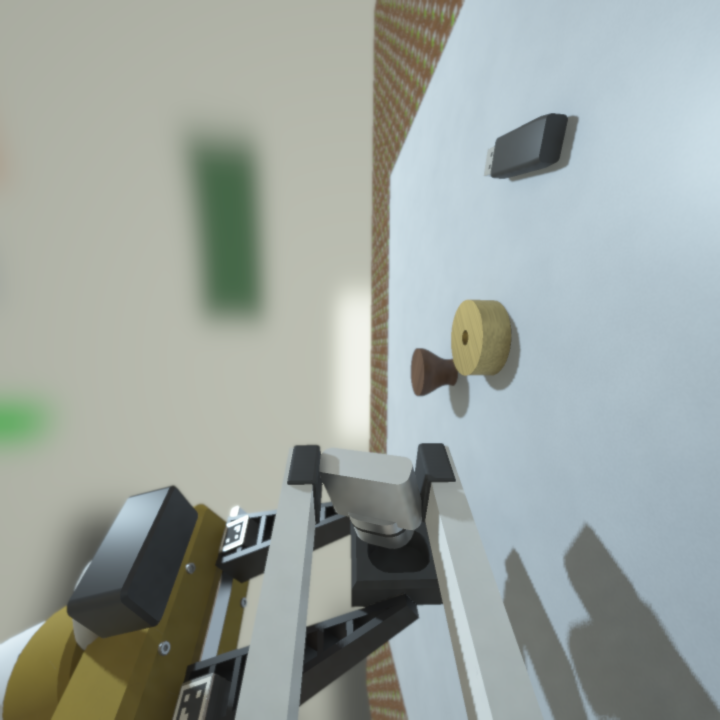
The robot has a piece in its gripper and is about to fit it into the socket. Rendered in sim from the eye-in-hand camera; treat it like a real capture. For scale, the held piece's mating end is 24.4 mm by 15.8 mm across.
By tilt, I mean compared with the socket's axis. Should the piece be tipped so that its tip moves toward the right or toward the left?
Its tip should move toward the left.
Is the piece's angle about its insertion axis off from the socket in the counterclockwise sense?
No.
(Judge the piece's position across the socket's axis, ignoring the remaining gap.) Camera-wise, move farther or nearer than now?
Nearer
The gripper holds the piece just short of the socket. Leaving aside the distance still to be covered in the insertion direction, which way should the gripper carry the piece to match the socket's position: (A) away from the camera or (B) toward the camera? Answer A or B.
B
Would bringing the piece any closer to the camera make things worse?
No
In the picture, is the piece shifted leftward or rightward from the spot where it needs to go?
It's shifted leftward.
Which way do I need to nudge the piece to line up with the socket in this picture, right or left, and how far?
Right, 7 mm
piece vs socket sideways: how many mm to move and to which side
7 mm, right
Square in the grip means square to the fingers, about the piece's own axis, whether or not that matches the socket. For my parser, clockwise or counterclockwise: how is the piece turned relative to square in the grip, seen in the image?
clockwise
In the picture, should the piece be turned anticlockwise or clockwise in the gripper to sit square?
anticlockwise
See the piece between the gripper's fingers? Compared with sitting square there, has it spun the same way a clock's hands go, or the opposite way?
It has spun the same way as a clock's hands, by 23°.
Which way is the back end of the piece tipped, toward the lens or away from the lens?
Toward the lens
